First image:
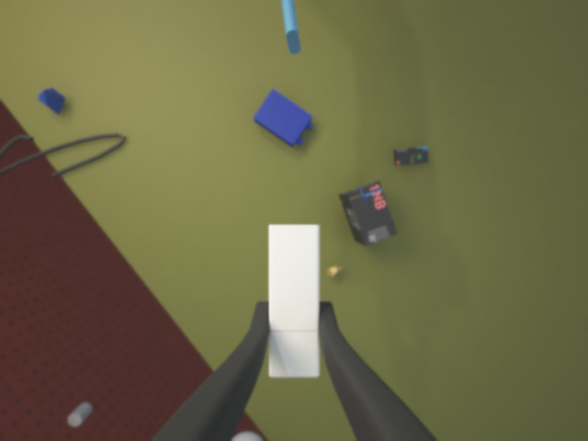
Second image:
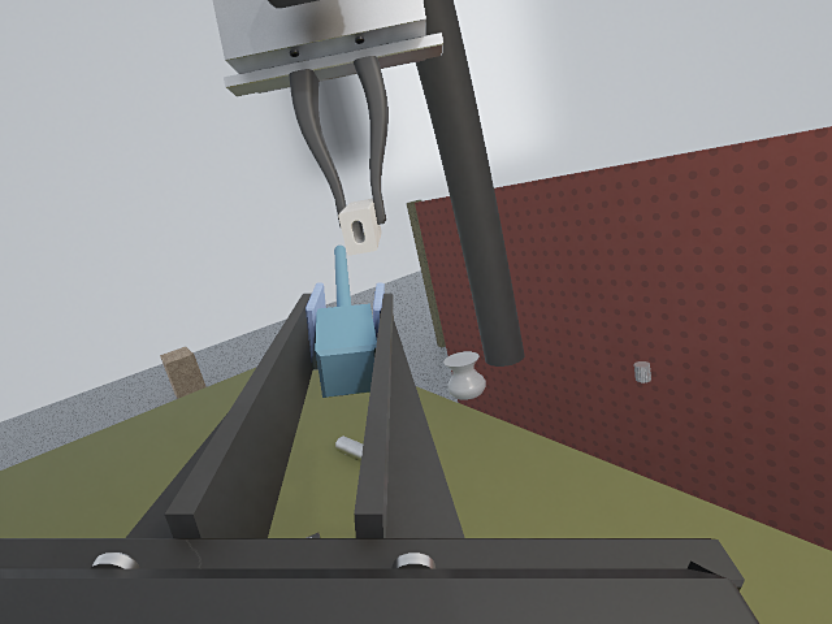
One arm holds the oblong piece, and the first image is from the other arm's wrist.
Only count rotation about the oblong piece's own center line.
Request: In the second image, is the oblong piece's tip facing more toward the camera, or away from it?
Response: away
